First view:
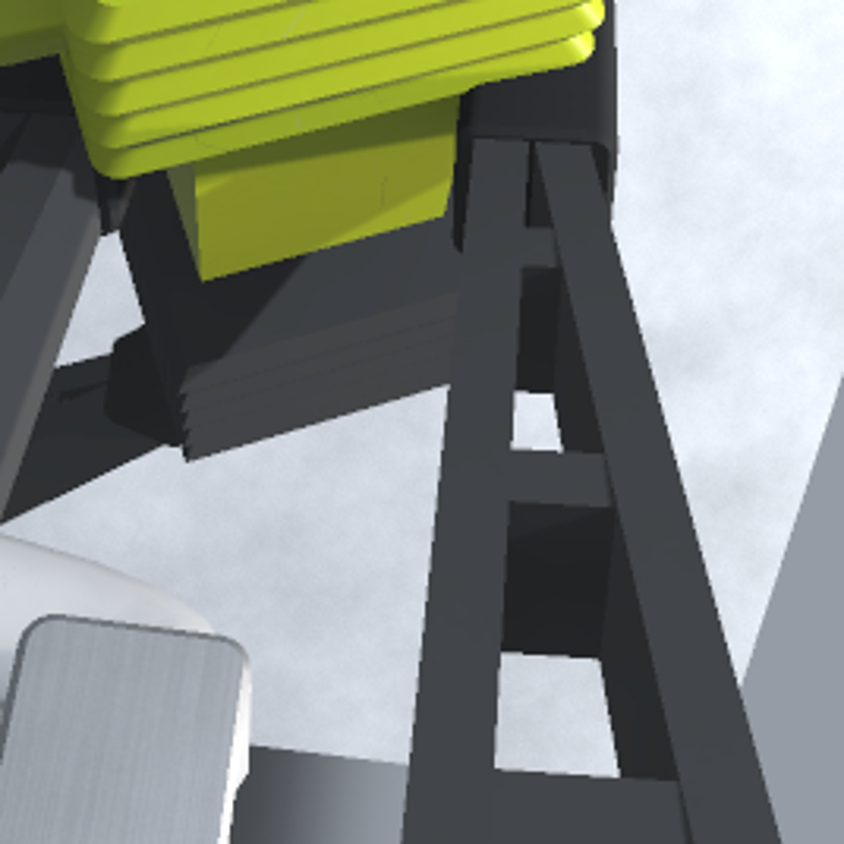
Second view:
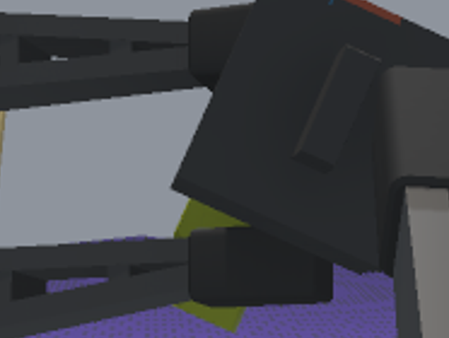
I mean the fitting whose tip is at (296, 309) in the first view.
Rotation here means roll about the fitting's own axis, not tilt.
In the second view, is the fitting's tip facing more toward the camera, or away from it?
Toward
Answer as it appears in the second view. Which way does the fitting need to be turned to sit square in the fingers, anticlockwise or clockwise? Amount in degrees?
24 degrees anticlockwise
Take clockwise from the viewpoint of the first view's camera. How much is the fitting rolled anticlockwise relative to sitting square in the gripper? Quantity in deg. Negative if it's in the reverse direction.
24
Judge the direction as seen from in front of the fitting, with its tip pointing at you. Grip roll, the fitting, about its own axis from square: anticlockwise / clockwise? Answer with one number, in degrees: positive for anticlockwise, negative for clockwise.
-24
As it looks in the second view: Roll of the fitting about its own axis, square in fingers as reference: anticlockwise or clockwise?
Clockwise
